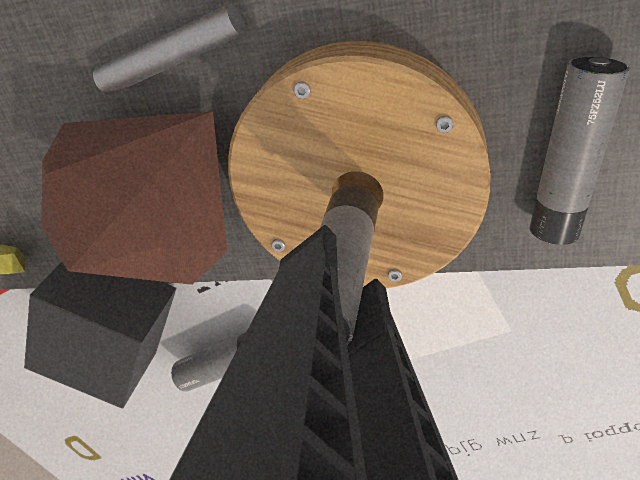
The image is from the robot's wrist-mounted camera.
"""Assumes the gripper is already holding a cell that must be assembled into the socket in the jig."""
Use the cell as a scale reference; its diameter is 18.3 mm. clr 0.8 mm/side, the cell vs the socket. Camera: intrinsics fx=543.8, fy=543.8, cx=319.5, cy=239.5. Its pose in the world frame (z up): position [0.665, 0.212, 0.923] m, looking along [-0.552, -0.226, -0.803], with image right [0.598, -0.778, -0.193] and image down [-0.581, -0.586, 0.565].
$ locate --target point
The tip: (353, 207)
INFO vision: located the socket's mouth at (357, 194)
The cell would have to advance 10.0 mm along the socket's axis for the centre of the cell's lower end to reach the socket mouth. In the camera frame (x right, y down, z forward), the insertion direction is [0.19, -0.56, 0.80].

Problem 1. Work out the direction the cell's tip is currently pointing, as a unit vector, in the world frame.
[-0.01, 0.00, -1.00]
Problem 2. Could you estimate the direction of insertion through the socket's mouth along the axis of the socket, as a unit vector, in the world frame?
[0.00, 0.00, -1.00]
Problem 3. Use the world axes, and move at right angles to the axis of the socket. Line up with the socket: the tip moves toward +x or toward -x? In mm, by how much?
-x, 0.4 mm
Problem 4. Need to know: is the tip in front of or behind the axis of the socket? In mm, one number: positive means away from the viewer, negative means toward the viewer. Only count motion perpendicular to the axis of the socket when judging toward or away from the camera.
-0.5
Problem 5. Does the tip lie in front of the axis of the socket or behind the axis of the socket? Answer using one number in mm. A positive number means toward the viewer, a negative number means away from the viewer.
+0.5
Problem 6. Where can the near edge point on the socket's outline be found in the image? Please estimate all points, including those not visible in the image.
(363, 172)
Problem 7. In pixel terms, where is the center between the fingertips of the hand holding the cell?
(333, 274)
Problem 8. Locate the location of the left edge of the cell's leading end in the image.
(329, 200)
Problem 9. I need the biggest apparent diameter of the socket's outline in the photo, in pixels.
52 px
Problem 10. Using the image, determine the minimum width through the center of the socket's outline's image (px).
45 px
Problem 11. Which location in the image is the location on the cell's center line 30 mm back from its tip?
(340, 254)
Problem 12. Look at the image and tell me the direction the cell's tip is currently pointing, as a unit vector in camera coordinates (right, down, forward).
[0.19, -0.56, 0.81]
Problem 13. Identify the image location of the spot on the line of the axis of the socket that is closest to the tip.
(353, 208)
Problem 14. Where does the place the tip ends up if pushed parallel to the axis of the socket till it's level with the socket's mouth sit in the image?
(357, 193)
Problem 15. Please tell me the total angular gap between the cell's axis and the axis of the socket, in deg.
0.5°
